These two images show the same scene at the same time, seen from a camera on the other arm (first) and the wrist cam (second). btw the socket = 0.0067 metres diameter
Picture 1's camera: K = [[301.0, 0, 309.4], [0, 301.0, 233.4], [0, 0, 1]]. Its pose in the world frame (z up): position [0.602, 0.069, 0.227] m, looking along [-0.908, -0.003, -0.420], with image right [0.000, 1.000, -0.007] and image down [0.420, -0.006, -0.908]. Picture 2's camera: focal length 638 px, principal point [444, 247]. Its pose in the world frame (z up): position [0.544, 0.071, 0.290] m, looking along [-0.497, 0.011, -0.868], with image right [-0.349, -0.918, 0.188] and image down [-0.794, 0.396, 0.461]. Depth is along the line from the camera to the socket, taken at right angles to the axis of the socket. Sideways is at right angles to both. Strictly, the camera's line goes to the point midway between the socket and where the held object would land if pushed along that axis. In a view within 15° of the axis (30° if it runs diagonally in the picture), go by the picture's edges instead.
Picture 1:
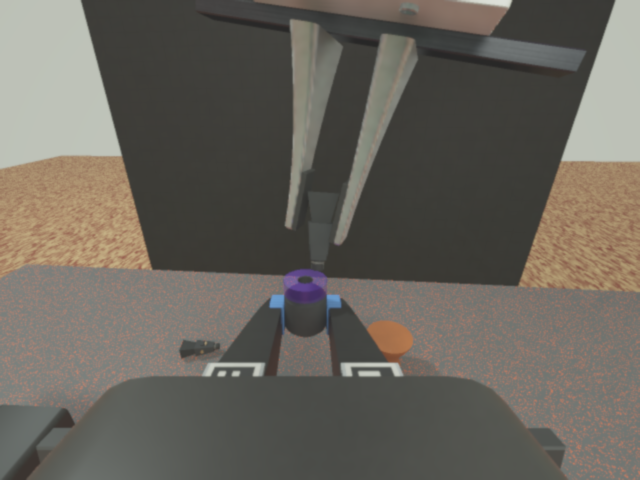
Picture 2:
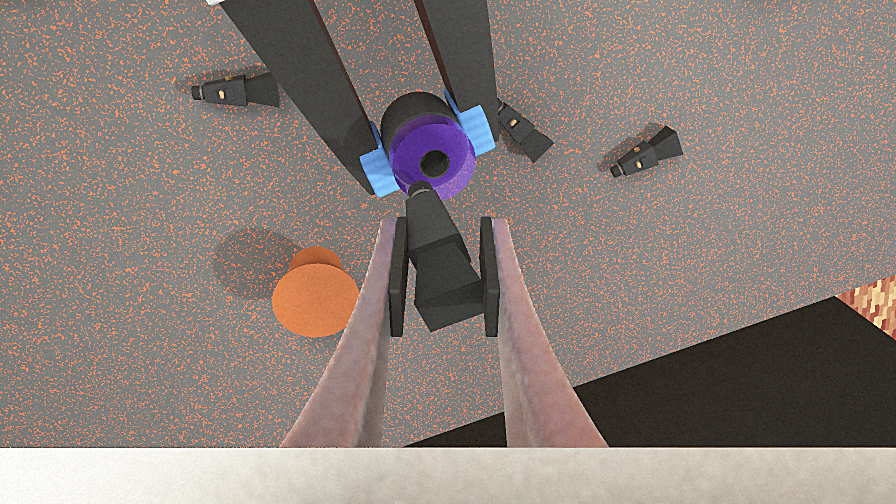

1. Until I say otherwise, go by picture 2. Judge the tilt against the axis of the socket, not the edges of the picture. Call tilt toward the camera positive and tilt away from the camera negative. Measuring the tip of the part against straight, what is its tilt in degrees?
+15°
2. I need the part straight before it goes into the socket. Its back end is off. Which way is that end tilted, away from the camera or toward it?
Away from the camera.
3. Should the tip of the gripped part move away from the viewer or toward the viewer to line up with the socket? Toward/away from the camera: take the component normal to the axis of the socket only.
Toward
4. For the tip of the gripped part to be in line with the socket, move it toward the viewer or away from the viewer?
Toward
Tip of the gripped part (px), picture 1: [317, 269]
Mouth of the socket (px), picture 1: [305, 279]
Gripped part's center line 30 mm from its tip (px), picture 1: [321, 204]
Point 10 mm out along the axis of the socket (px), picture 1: [305, 259]
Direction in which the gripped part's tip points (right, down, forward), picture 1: [-0.07, 0.99, 0.10]
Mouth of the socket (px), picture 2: [434, 164]
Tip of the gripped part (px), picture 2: [419, 189]
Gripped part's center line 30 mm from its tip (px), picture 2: [449, 286]
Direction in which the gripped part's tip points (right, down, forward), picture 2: [-0.22, -0.72, 0.66]
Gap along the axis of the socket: 3.7 mm
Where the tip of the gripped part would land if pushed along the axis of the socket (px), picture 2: [417, 182]
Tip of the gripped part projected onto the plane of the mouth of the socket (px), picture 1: [317, 276]
